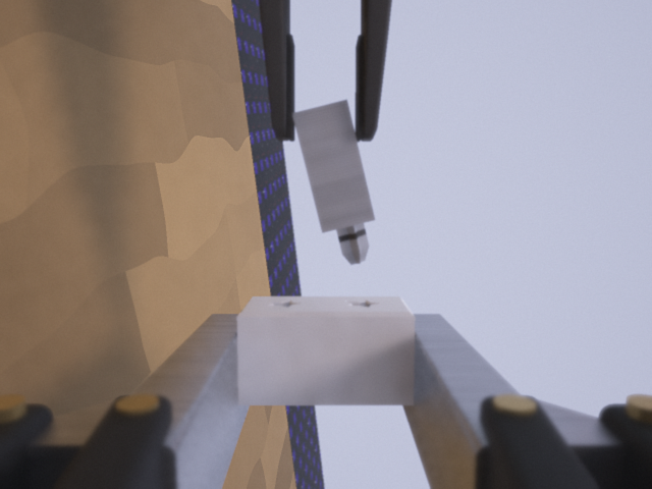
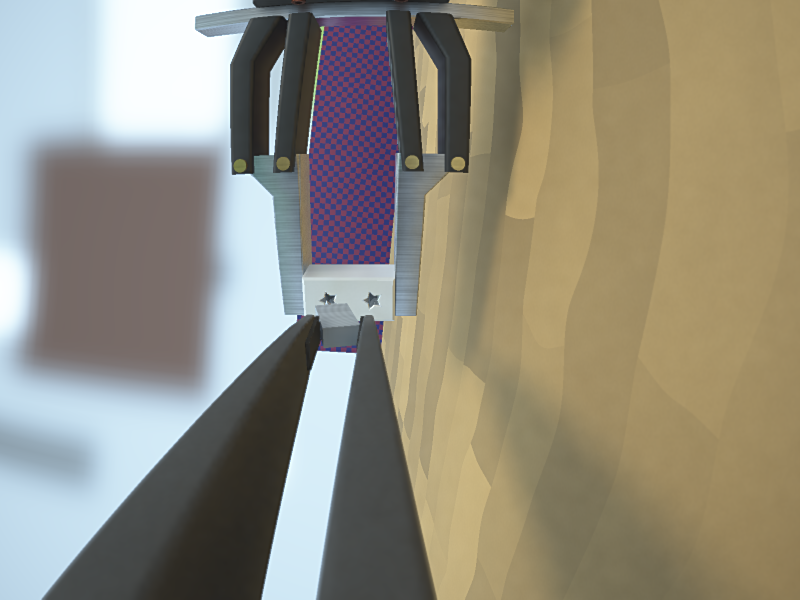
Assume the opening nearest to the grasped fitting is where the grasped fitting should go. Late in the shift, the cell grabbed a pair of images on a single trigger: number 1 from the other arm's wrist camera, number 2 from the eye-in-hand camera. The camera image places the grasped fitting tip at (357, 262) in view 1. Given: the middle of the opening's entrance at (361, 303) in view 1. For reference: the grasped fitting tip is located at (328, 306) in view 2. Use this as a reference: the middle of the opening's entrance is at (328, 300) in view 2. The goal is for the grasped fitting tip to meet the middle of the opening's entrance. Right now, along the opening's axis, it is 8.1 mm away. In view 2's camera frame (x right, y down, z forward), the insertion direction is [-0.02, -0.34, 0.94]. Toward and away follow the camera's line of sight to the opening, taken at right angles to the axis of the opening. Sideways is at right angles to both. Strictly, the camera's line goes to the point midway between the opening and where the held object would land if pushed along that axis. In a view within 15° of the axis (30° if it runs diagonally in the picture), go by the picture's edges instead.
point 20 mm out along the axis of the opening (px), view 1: (362, 200)
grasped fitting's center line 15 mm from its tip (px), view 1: (338, 186)
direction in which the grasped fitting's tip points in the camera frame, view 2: [-0.26, -0.25, 0.93]
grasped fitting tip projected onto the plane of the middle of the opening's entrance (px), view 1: (357, 304)
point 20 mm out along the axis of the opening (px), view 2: (320, 323)

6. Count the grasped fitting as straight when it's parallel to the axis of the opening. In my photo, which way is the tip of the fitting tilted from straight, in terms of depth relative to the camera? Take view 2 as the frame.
Away from the camera

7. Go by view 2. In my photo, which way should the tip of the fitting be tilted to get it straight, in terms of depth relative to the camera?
Toward the camera

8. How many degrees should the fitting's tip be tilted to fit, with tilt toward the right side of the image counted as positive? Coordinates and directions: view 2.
11.3°
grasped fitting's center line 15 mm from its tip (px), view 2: (334, 320)
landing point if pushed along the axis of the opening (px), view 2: (331, 297)

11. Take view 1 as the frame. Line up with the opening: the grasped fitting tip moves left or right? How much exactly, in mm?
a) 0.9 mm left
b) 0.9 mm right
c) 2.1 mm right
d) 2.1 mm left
b

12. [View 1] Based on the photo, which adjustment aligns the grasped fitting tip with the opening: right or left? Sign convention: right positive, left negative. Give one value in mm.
0.9

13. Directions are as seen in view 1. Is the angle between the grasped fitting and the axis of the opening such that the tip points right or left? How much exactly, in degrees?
13.5° right

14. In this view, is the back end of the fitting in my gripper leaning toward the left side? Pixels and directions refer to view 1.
Yes
